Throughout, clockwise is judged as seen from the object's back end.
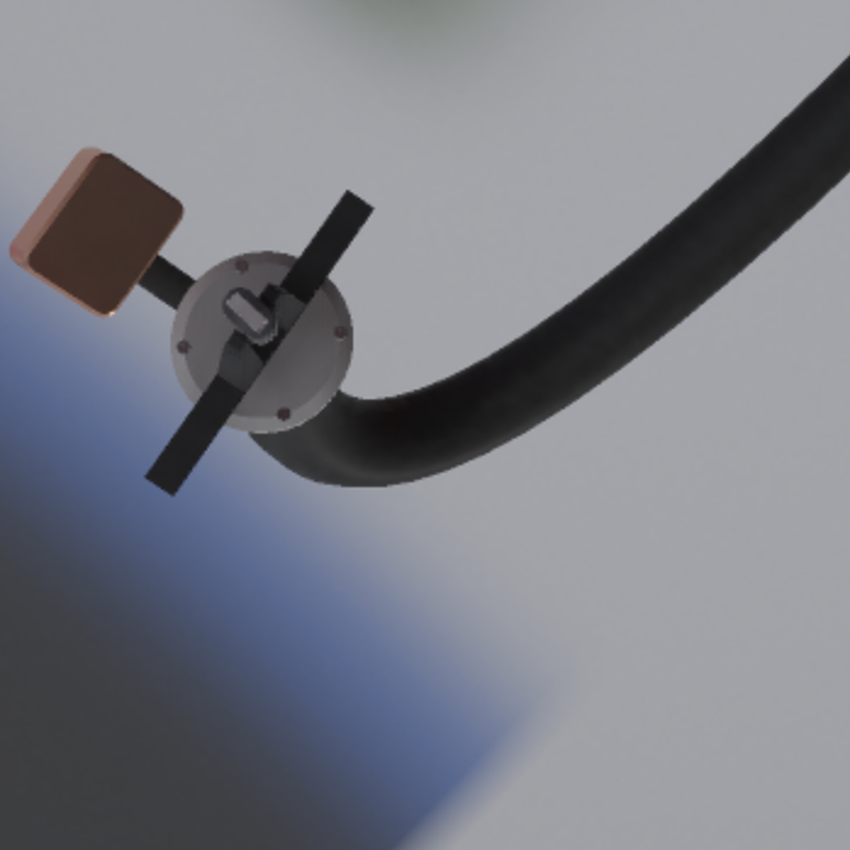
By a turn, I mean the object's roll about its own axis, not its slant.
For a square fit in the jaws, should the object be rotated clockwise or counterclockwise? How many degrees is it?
Clockwise, 9 deg
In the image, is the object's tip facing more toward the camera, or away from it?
Toward
